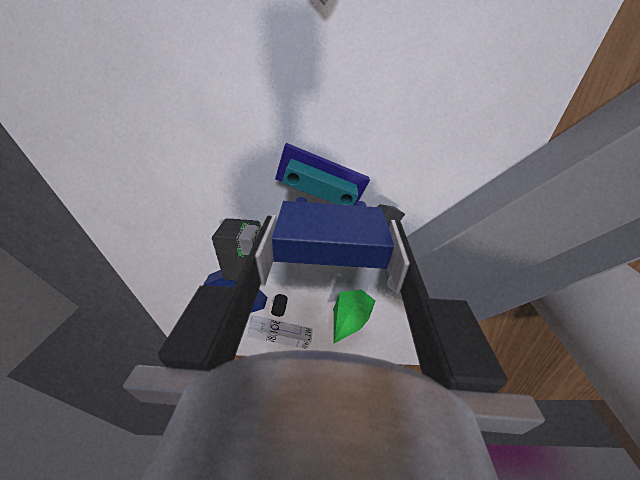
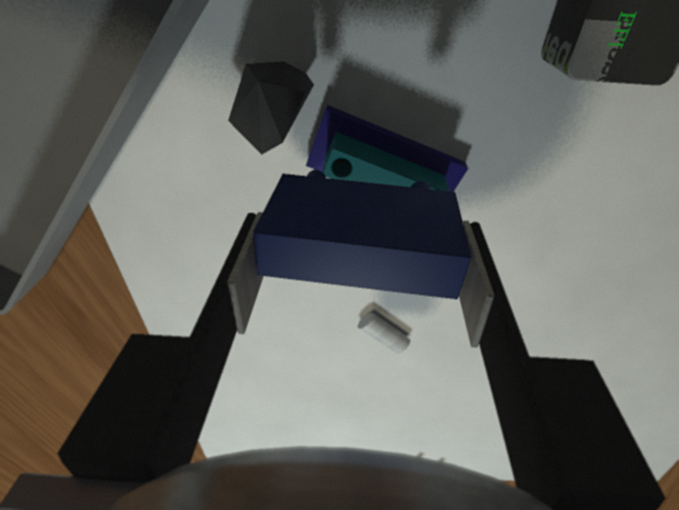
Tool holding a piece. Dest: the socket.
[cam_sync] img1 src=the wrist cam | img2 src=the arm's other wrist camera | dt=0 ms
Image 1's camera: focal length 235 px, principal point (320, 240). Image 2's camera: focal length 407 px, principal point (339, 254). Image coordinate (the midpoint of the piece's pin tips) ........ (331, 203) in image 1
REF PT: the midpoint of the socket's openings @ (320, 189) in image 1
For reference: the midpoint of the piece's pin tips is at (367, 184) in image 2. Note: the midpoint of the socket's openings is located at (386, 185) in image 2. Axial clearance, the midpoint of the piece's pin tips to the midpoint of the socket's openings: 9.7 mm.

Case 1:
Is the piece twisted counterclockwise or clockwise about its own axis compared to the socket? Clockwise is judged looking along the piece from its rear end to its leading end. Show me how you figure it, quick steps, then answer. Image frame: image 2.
Across its leading end, its midline runs from (306, 177) to (429, 190)
Matched to the socket, that would run from (310, 160) to (423, 206)
So it's rolled about 18° counterclockwise
Answer: Counterclockwise
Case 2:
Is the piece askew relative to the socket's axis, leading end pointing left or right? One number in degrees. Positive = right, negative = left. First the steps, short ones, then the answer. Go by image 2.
Leading end at (367, 184)
50 mm back along its center line: (358, 264)
If it were straight, that would be at (365, 266)
The difference has a component of 7.2 px left
At about 3.55 px/mm, that's 7.2 / 3.55 = 2.0 mm
Its rear end leans asin(2.0 / 50) = 2° that way, so its leading end points right
Answer: 2
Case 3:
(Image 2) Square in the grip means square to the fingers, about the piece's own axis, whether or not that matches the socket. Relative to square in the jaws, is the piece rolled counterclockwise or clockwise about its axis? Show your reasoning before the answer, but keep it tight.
Across its leading end, its midline runs from (306, 177) to (429, 190)
Square in the fingers, that would run from (306, 180) to (430, 187)
So it's rolled about 3° clockwise
Answer: Clockwise
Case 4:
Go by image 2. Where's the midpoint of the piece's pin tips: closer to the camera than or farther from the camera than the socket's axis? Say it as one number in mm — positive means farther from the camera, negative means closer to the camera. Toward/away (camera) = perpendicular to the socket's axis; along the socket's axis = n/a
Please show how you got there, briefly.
Image 2: leading end at (367, 184), socket at (386, 185)
Image 1: leading end at (331, 203), socket at (320, 189)
Let g be the gap along the axis, d the offset away from image 2's camera, and s the offset to the right in image 2
s ≈ -7.4 mm
In image 2 it looks -1.0 mm out along the axis: 0.46 g + 0.88 d + 0.04 s = -1.0
In image 1 it looks 8.0 mm out along the axis: 0.43 g - 0.88 d + 0.19 s = 8.0
Solving: g = 9.8 mm, d = -5.9 mm
Answer: -5.9
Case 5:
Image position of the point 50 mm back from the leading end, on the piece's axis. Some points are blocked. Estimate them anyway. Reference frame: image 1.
(332, 253)
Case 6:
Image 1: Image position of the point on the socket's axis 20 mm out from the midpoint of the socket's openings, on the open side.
(318, 203)
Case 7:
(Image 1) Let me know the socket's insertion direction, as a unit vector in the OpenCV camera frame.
[0.07, -0.61, 0.79]
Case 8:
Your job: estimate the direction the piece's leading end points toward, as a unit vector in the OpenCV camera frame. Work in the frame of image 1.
[0.03, -0.62, 0.79]
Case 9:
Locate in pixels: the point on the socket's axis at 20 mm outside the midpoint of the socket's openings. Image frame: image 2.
(388, 210)
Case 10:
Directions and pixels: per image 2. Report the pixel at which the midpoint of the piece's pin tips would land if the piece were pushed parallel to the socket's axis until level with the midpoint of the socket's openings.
(368, 172)
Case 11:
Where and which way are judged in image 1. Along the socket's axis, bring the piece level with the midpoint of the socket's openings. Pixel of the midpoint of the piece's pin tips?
(331, 196)
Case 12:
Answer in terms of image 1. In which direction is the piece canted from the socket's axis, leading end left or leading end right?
Left
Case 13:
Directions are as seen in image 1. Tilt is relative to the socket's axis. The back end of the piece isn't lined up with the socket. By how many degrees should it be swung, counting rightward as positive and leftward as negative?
-2°
